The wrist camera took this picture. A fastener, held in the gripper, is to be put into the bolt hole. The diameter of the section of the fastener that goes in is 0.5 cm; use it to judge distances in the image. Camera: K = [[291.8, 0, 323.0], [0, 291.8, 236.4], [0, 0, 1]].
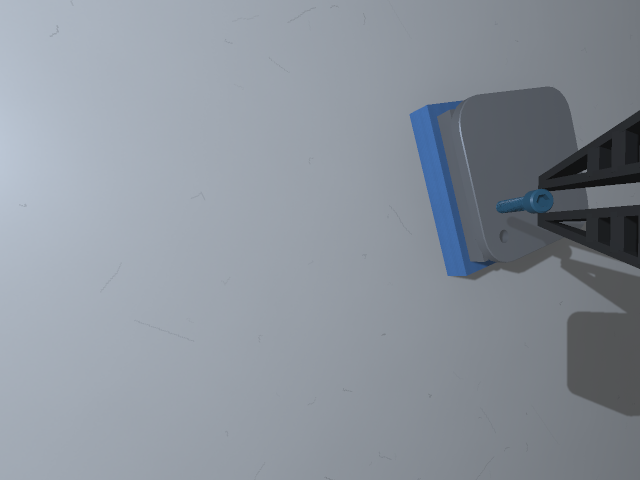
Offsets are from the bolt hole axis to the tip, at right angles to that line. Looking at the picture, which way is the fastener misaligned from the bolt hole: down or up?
Up

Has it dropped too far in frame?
No

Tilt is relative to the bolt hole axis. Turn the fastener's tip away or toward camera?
toward

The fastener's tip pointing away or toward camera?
away

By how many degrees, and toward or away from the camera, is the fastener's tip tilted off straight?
20.9 degrees, away from the camera.

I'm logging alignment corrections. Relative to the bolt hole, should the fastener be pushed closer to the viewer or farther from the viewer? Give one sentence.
It should be pushed farther from the viewer.
